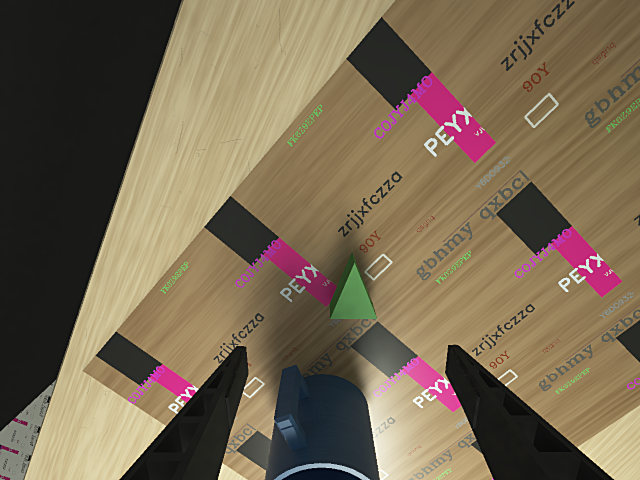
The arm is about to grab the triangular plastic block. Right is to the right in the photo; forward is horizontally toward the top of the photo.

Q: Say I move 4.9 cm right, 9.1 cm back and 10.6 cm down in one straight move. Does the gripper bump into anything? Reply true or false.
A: true

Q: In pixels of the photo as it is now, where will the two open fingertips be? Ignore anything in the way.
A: (336, 373) and (450, 372)

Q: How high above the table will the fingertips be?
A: -0.2 cm
